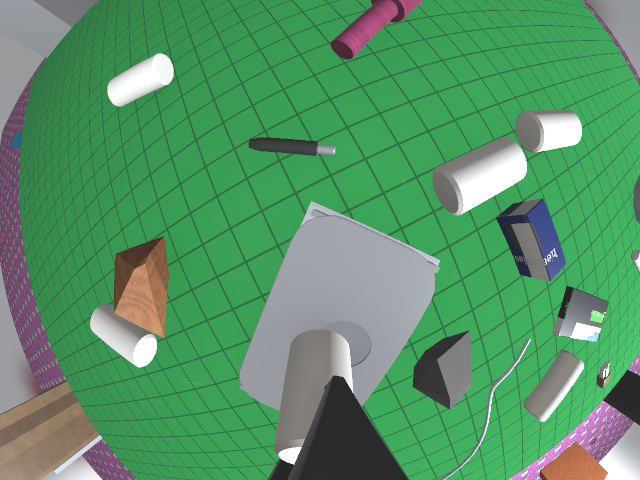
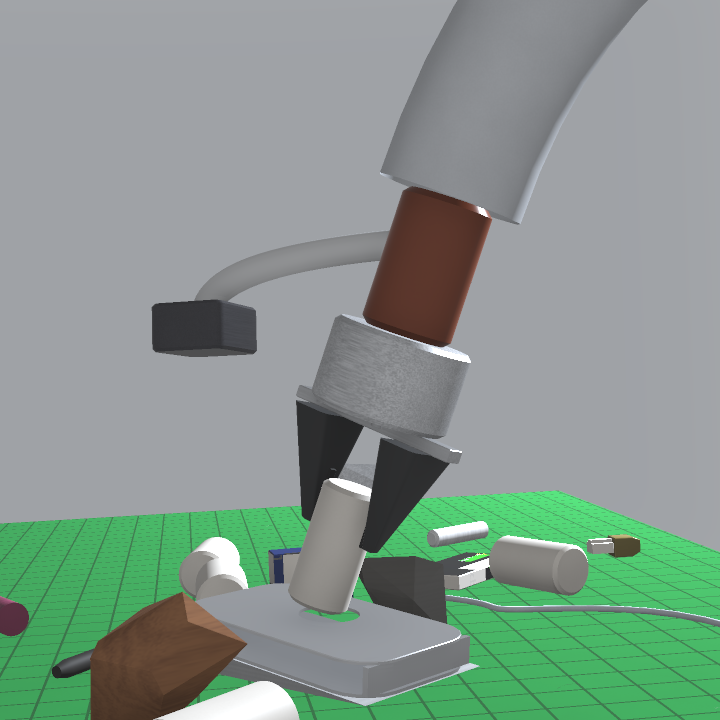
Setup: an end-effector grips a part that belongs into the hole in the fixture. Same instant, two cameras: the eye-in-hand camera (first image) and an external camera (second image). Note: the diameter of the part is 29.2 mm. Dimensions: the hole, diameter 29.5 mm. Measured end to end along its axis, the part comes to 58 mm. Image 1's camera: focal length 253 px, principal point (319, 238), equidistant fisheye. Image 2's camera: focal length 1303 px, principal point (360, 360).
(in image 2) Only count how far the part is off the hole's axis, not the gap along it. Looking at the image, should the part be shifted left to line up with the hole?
No
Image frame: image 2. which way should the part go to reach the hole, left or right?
right
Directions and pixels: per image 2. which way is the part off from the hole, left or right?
left
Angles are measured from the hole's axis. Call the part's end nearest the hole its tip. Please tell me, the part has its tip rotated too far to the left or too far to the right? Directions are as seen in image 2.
Too far to the left.
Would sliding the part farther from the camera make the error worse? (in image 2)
No
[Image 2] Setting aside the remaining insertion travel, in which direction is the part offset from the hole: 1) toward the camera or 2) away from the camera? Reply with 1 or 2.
1
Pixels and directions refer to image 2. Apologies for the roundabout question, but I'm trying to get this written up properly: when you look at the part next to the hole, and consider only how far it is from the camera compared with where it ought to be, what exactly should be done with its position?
Move it farther from the camera
